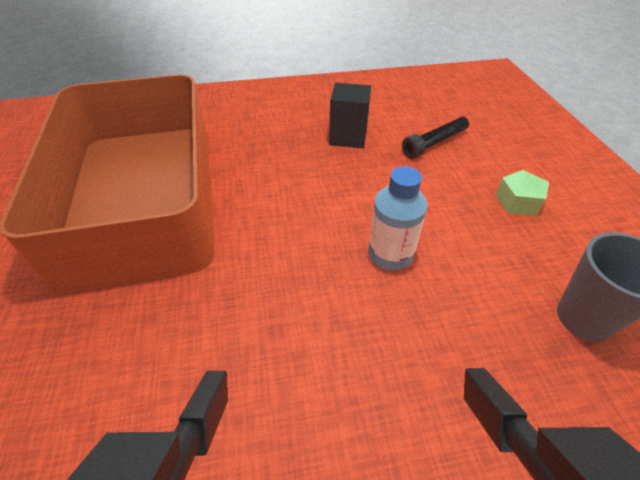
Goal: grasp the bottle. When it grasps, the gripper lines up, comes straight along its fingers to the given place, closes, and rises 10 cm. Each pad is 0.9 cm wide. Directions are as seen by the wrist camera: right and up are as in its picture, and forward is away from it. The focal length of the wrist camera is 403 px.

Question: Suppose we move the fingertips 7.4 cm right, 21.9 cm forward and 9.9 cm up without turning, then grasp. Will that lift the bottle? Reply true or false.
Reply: false

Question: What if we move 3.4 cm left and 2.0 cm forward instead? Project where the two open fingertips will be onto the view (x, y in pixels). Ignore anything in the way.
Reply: [153, 367] and [360, 365]

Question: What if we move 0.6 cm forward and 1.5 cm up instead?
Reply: [231, 338] and [457, 336]

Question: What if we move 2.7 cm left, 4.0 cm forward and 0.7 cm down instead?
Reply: [188, 369] and [372, 367]

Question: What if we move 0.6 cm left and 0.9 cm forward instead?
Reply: [218, 377] and [439, 374]

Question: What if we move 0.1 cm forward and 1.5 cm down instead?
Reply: [228, 428] and [462, 425]

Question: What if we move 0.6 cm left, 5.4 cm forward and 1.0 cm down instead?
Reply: [240, 367] and [411, 365]
